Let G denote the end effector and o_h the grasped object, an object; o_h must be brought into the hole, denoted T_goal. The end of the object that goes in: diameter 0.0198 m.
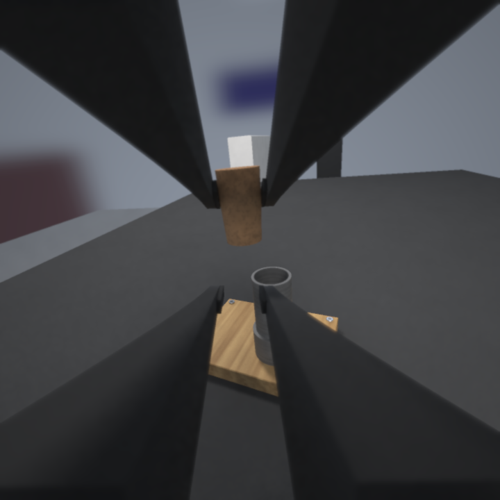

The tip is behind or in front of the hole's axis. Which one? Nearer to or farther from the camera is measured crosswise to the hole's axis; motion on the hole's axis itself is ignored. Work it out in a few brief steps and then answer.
Tip at (244, 240), hole at (271, 275)
Gap along the axis ≈ 27.0 mm
Pushed straight in, it lands at (249, 286)
Its miss has a component of 8.7 px toward the viewer
Scale that way ≈ 0.87 px/mm
Offset = 8.7 / 0.87 = 10.0 mm
Answer: in front
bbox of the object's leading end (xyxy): [227, 235, 261, 246]
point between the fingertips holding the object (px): (240, 202)
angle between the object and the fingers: 57 degrees
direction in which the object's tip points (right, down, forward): [0.09, 0.94, 0.33]
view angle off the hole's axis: 62 degrees
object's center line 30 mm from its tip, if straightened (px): (238, 180)
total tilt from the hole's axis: 2 degrees
